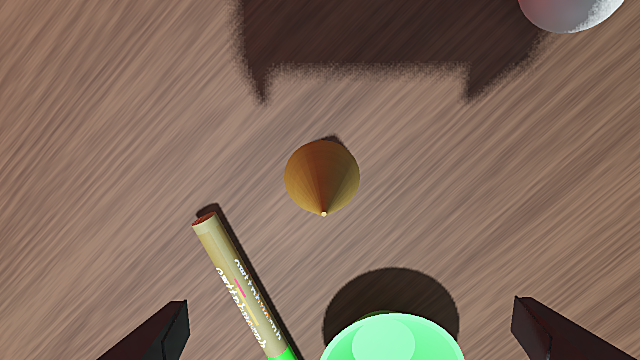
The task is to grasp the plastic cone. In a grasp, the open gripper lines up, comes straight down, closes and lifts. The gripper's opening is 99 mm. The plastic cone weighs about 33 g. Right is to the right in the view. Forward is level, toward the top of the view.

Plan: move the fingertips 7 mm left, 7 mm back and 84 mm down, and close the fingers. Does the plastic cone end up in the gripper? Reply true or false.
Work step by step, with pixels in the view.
Open fingertips: (224, 233) and (423, 231)
Their height above the table: 52 mm
Way in: clear.
Between the pads: nothing. They close 3 mm to the side of it.
Answer: false

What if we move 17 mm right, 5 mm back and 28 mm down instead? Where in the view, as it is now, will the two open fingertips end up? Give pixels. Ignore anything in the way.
(257, 284) and (524, 282)
